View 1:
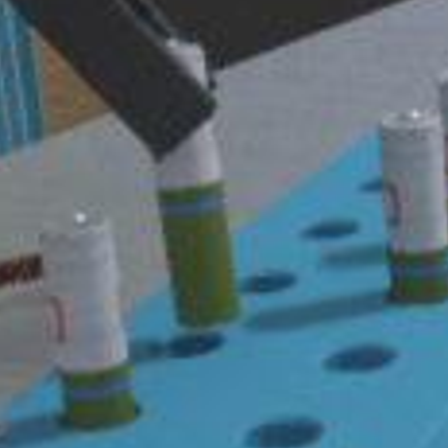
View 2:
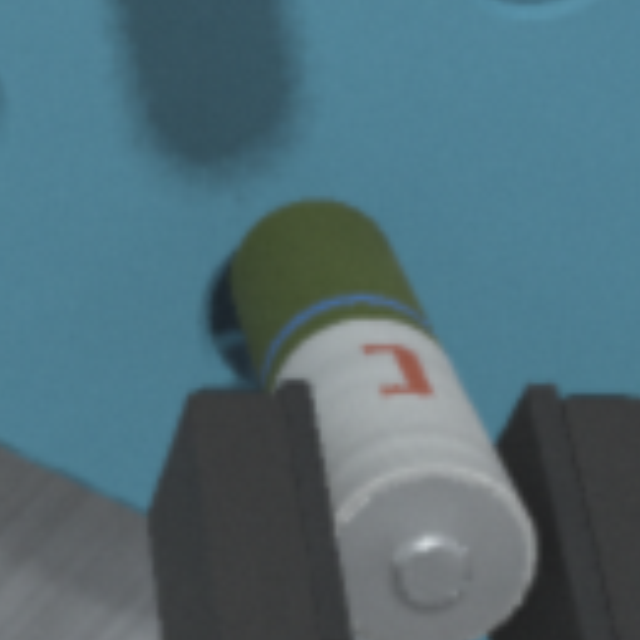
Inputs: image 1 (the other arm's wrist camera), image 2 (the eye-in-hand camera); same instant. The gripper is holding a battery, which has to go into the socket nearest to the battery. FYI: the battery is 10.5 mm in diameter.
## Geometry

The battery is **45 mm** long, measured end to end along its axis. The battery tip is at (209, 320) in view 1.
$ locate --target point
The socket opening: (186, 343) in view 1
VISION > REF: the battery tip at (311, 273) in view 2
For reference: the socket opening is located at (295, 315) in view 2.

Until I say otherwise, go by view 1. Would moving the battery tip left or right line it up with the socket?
Left
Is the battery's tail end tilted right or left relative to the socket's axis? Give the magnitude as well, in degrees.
Left, 2°
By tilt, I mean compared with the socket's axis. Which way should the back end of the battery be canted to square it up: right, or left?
It should be canted right.
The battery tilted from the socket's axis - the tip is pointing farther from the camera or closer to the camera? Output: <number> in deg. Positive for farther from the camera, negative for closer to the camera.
-6
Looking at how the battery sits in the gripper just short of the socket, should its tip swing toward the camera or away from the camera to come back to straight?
Its tip should swing 6° away from the camera.
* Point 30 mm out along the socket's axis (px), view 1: (165, 164)
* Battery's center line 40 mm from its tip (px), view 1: (171, 75)
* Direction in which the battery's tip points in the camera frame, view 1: [0.17, 0.91, 0.38]
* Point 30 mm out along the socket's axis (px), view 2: (422, 481)
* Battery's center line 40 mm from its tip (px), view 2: (415, 529)
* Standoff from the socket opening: 3.5 mm
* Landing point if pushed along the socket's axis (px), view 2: (298, 257)
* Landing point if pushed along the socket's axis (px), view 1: (211, 340)
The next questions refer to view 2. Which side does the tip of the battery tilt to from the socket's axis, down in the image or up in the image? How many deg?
Up, 2°
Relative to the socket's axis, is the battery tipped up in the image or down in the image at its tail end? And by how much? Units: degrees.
Down, 2°
